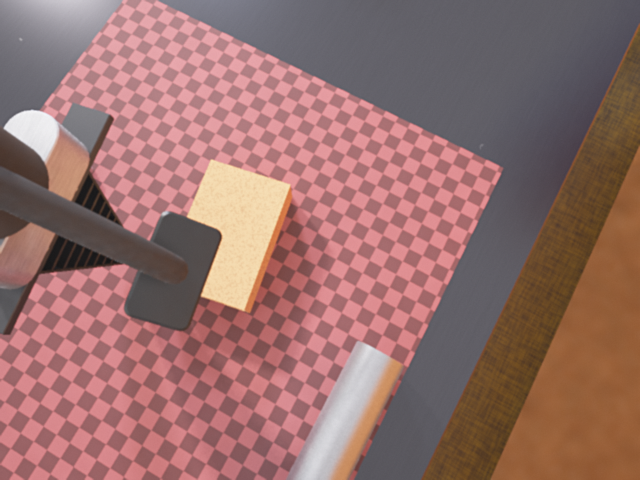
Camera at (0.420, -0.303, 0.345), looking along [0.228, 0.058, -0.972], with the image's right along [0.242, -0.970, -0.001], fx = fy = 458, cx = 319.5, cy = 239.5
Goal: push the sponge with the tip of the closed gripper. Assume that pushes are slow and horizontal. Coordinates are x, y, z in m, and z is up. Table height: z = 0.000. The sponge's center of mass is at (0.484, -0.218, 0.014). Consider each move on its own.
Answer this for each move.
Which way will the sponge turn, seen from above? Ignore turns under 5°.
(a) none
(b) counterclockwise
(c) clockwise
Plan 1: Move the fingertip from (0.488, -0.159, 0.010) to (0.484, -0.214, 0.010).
a
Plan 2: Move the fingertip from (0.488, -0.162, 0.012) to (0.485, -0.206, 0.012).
a
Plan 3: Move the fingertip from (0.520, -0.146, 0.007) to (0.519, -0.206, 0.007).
c
